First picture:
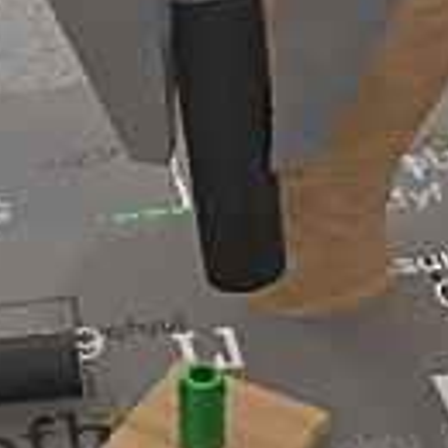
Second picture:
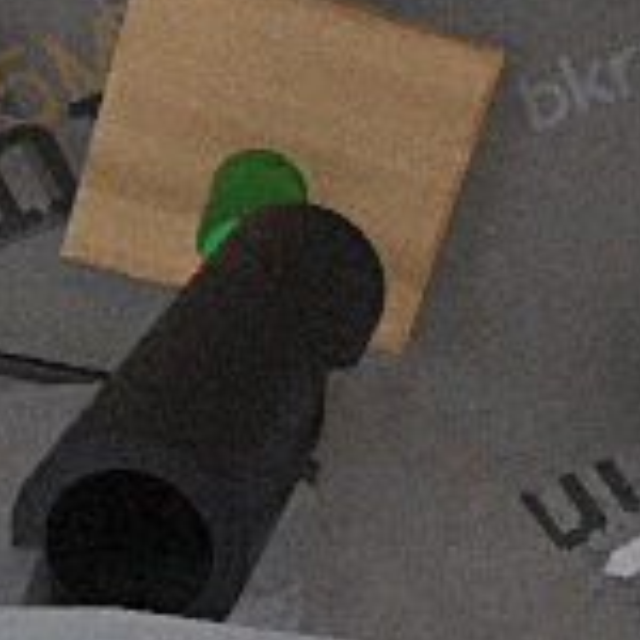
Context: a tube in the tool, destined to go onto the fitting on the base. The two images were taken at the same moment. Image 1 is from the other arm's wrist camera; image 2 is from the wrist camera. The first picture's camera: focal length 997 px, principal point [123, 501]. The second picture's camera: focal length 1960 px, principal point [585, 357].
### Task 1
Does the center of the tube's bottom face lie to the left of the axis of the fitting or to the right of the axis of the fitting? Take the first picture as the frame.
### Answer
right
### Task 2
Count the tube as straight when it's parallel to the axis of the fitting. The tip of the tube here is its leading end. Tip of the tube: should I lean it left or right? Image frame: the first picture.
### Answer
Left.
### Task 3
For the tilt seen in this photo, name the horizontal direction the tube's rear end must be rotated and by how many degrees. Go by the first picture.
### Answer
Right, 8°
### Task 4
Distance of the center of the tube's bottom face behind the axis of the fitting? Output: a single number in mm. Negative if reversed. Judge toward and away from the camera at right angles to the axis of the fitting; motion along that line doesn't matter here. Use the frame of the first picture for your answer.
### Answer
+4.3
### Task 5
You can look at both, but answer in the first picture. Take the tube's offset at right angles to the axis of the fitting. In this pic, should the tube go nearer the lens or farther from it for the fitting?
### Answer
Nearer
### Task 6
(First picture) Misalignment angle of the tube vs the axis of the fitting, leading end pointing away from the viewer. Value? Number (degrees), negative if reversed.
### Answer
-4
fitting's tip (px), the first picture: [202, 374]
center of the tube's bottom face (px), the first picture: [245, 271]
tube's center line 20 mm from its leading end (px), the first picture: [232, 161]
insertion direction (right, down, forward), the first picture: [0.05, 0.65, 0.76]
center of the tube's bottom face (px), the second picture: [300, 284]
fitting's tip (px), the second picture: [244, 258]
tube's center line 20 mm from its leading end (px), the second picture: [240, 376]
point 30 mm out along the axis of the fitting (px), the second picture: [211, 398]
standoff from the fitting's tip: 20.1 mm
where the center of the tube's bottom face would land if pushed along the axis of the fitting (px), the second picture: [313, 201]
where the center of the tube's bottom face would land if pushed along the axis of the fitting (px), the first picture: [241, 359]
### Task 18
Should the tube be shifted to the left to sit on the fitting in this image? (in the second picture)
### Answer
Yes
